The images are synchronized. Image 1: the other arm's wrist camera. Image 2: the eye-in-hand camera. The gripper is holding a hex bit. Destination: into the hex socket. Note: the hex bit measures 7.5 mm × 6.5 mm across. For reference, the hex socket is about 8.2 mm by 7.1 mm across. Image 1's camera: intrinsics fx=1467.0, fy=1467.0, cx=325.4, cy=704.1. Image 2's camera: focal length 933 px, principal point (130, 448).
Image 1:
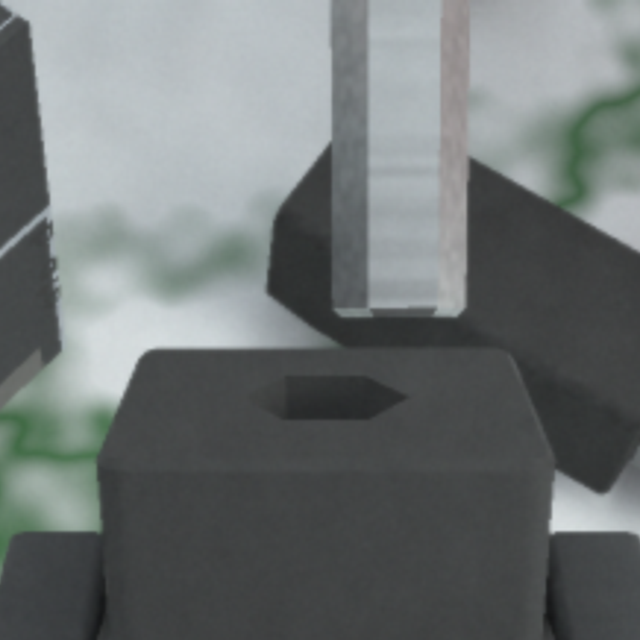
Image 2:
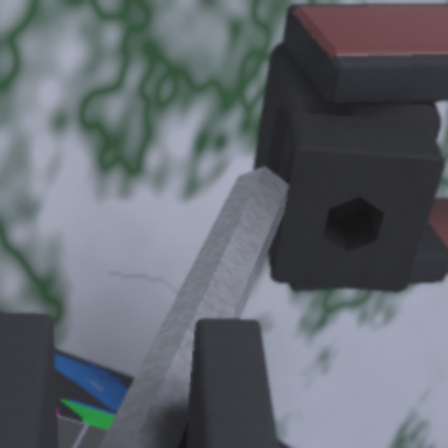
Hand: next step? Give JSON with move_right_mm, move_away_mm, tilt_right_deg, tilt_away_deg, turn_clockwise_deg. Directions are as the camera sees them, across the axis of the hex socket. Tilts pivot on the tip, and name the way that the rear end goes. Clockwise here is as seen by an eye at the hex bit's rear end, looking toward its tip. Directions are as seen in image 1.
{"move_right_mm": -3.8, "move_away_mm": -12.7, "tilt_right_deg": 1, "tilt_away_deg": -14, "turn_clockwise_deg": 1}
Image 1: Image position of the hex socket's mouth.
(325, 396)
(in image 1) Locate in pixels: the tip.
(399, 316)
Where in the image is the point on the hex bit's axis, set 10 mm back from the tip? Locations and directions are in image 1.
(399, 127)
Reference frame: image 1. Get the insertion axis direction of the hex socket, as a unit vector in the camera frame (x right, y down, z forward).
[0.00, 0.88, 0.48]
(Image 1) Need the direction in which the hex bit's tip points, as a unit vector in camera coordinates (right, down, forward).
[0.01, 0.97, 0.25]
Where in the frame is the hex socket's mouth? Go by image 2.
(353, 224)
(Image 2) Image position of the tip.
(262, 192)
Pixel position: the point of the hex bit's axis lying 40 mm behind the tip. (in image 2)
(175, 381)
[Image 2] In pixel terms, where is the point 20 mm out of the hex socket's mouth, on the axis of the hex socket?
(371, 314)
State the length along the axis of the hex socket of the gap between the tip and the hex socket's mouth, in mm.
1 mm
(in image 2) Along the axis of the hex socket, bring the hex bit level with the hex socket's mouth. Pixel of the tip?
(262, 188)
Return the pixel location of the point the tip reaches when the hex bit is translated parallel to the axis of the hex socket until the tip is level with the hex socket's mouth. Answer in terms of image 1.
(398, 331)
